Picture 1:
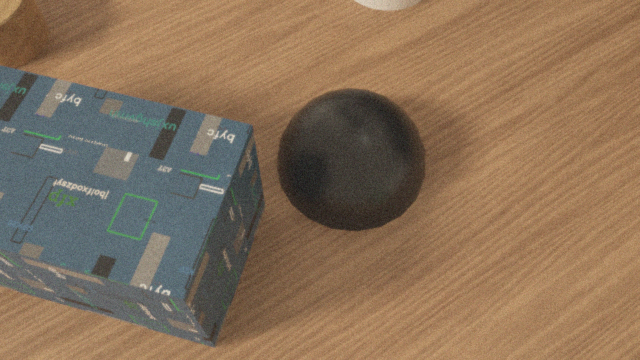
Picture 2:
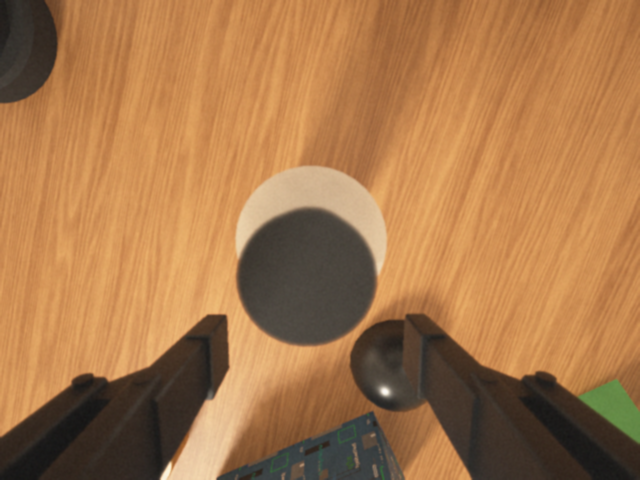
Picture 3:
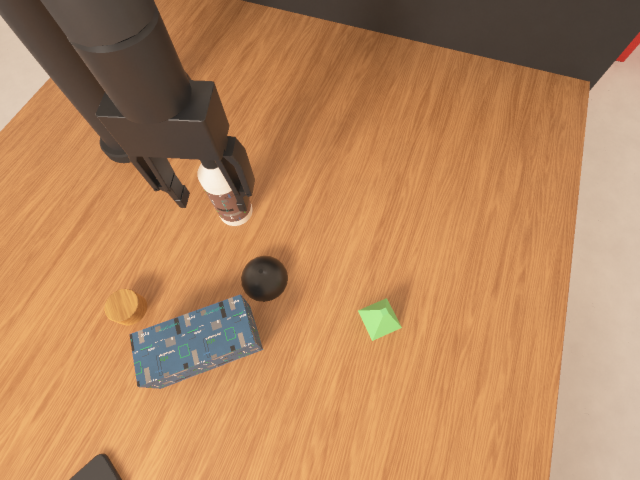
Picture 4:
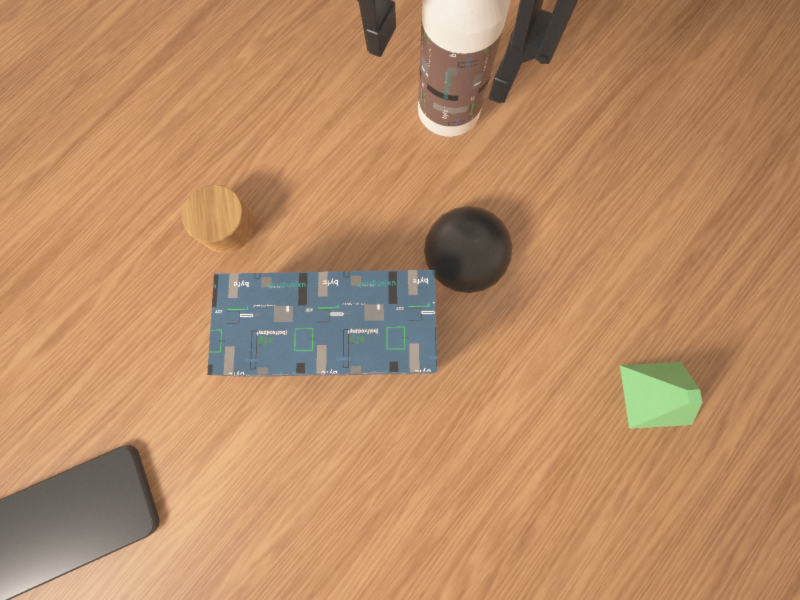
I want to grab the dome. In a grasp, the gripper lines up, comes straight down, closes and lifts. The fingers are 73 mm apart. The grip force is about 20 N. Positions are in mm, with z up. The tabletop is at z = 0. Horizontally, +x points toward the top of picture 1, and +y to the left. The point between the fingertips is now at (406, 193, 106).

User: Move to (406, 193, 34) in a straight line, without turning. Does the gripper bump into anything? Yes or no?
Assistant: Yes
